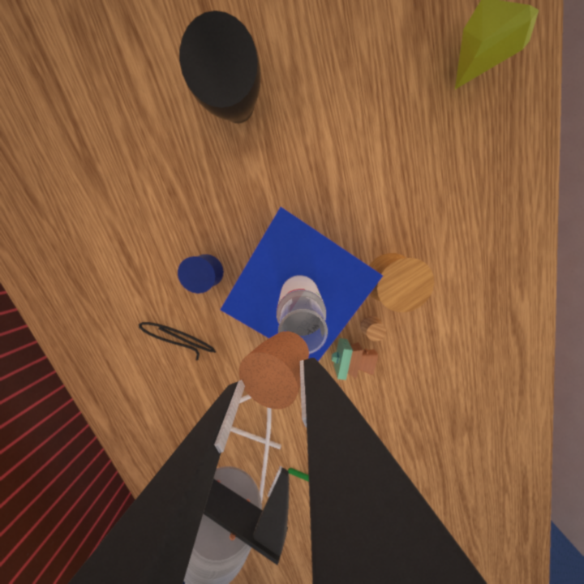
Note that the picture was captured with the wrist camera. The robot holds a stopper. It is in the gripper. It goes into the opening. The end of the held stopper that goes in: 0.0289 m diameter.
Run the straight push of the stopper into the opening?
No. Swing the stopper's back end 20 deg right and 2 deg towards the camera, pivoting on its leading end. Shift the stopper 8.3 mm right and 2.8 mm towards the camera. Then guide it straight in.
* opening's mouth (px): (302, 332)
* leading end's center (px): (289, 349)
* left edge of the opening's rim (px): (280, 333)
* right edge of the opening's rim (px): (325, 332)
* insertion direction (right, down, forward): [0.01, -0.25, 0.97]
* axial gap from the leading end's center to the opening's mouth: 16.7 mm
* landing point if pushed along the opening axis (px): (290, 336)
